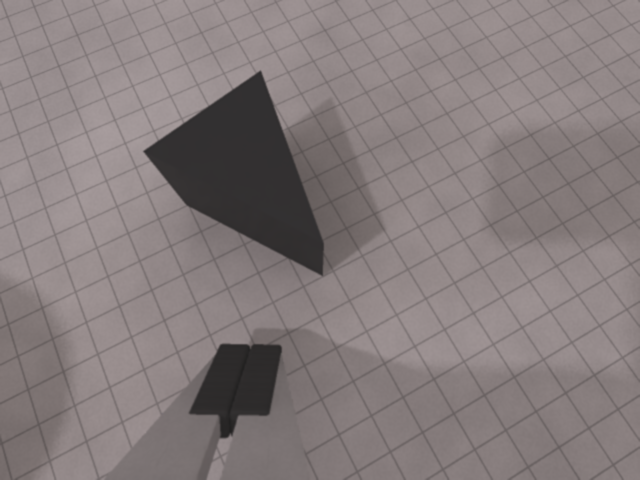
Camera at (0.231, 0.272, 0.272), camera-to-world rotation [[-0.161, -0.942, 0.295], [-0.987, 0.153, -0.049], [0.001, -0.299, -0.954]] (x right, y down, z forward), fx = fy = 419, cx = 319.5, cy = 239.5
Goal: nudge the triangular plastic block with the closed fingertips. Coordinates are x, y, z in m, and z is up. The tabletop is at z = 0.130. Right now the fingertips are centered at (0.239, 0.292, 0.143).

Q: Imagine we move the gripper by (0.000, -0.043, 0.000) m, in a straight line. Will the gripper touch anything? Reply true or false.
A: false
